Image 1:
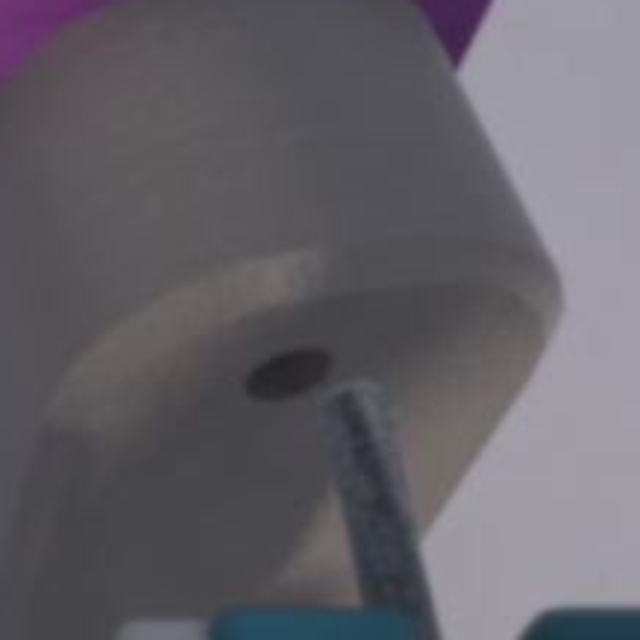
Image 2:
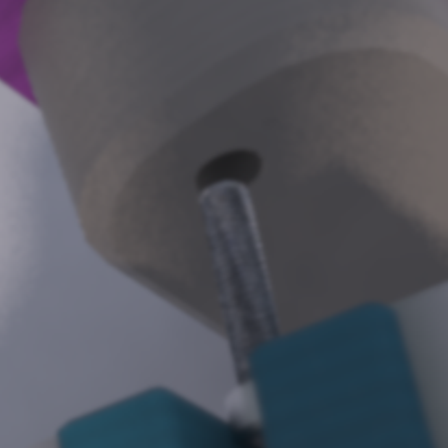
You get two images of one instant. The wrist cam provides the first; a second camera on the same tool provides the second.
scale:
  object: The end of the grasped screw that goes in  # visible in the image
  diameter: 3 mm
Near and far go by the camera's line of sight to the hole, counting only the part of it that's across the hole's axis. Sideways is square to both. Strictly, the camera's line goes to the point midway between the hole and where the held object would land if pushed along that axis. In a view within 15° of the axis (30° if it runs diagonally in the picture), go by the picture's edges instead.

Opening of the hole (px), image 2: (229, 175)
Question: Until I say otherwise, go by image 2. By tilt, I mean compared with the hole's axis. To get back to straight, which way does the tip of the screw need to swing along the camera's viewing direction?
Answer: Away from the camera
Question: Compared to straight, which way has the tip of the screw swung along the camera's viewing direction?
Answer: Toward the camera
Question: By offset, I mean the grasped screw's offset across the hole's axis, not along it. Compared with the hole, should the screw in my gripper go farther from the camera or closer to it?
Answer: It should go farther from the camera.
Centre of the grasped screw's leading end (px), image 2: (223, 195)
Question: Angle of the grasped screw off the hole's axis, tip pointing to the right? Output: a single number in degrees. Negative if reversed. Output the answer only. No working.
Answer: 9
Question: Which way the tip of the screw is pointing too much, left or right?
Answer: It points too much to the right.
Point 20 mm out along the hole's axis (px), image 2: (344, 426)
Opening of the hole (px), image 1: (289, 378)
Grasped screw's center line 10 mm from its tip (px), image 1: (393, 587)
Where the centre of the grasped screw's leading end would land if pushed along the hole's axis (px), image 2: (201, 146)
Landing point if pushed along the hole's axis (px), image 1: (320, 327)
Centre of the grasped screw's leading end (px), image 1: (351, 400)
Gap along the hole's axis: 4.3 mm
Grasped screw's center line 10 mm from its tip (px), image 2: (253, 332)
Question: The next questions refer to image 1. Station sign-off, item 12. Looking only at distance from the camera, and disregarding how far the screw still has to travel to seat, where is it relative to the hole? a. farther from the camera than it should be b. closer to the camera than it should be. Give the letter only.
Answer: b
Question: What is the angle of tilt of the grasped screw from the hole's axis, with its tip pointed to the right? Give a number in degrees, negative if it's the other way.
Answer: 8
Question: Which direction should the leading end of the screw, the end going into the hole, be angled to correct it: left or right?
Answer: left
